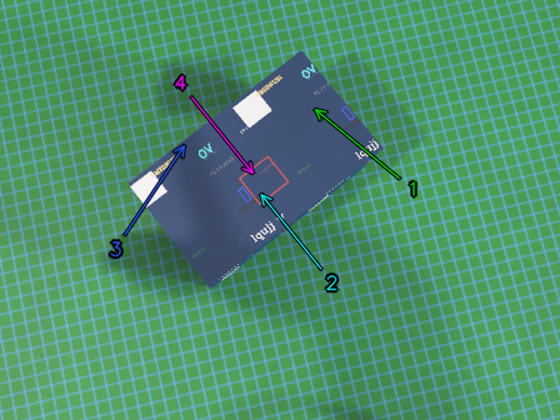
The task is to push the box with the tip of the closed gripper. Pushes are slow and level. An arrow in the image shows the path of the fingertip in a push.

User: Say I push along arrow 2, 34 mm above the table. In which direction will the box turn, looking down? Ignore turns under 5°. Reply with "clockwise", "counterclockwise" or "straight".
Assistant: straight
